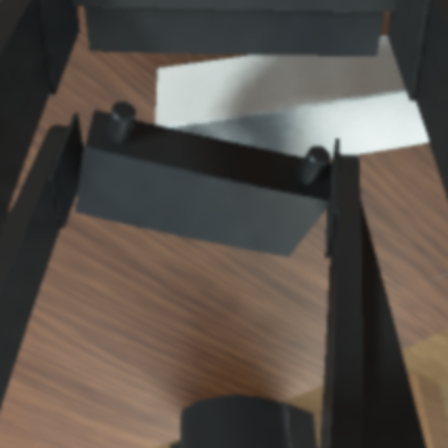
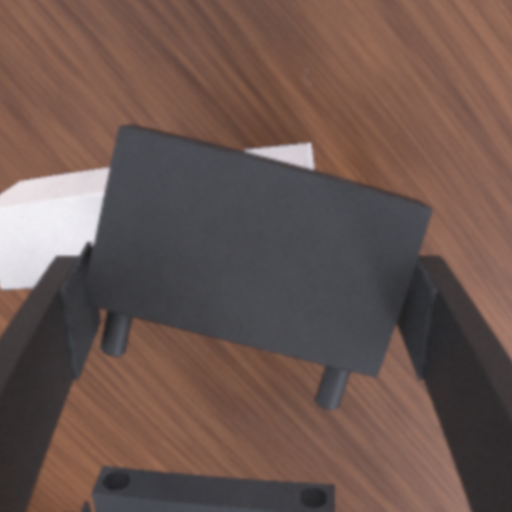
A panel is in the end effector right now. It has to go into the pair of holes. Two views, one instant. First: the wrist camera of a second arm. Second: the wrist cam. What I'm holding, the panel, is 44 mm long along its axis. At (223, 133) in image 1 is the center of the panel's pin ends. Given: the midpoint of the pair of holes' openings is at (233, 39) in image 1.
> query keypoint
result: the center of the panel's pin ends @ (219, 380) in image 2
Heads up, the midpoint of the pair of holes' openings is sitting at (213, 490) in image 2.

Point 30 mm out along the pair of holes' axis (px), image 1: (231, 150)
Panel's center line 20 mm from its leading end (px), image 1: (204, 177)
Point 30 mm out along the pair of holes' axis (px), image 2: (207, 377)
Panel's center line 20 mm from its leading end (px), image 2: (244, 284)
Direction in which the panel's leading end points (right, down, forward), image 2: [-0.25, 0.93, 0.28]
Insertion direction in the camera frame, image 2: [-0.01, 0.88, 0.47]
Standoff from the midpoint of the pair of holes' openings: 28 mm
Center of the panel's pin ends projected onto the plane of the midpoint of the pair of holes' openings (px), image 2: (222, 482)
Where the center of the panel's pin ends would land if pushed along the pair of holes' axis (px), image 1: (224, 29)
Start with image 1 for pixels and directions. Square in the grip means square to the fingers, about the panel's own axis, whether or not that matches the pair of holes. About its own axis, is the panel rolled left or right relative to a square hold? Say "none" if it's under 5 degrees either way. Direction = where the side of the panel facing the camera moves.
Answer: none
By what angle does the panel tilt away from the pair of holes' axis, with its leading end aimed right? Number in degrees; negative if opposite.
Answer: 13
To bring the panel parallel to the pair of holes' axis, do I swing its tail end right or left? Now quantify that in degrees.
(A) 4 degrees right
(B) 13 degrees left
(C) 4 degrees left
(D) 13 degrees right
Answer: D
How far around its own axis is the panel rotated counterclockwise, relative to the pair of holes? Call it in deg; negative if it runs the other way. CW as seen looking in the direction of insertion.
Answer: 4
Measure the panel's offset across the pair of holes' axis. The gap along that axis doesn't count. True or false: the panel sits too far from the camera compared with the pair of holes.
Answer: True
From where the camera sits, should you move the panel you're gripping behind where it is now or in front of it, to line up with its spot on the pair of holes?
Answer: In front
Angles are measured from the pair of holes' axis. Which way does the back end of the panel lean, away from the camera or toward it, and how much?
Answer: Away from the camera, 12 degrees.
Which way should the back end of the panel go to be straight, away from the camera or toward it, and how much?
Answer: Toward the camera, 12 degrees.
